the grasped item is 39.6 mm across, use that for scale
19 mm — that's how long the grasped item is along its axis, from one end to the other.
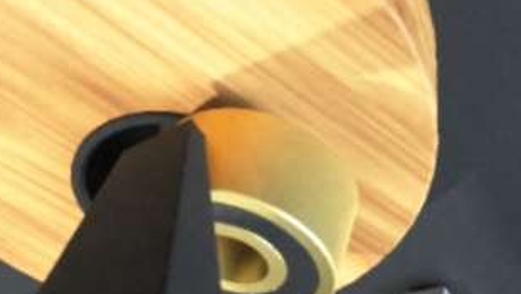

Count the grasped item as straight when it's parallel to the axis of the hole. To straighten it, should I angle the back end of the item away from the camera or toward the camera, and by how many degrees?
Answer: Toward the camera, 7 degrees

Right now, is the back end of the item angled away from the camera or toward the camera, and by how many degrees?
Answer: Away from the camera, 7 degrees

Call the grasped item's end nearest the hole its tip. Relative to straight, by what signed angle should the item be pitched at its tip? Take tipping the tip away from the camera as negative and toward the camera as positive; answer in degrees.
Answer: -7°

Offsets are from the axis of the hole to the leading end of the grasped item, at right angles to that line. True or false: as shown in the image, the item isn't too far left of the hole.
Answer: True

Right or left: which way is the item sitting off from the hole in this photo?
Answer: right

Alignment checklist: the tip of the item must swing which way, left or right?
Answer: left

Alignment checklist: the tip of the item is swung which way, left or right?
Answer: right

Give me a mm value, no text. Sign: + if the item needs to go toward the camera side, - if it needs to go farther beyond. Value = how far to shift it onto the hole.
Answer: -15.0

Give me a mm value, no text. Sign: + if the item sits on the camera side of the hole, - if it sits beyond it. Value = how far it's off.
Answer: 15.0

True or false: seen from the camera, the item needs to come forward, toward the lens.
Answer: False
